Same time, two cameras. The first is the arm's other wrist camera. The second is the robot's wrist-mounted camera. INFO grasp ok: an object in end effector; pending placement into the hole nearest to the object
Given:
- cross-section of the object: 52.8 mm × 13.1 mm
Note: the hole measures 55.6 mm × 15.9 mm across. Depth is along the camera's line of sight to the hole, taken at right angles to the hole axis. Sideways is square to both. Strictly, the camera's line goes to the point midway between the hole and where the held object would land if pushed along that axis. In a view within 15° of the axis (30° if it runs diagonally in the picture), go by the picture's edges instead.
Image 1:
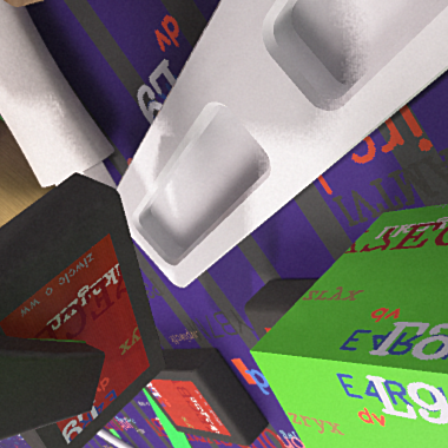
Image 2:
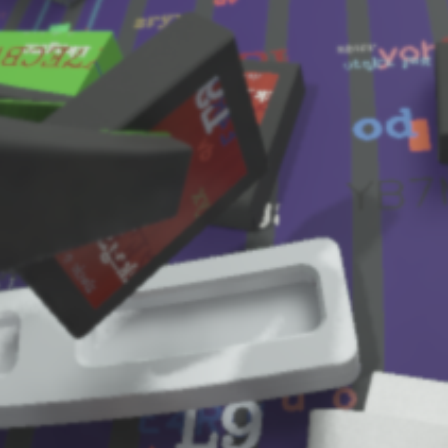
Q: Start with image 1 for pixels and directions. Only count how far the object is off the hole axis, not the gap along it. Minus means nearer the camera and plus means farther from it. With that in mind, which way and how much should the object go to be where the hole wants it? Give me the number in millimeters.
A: +0.9 mm

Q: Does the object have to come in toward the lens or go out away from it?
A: out

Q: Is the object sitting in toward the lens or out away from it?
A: in

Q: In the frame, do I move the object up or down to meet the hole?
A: up

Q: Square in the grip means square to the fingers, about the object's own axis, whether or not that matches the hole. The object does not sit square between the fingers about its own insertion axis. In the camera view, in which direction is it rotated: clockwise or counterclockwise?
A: Clockwise

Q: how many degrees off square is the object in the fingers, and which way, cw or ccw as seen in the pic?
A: 6° cw

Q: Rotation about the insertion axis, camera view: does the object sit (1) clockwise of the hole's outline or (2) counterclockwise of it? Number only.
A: 2
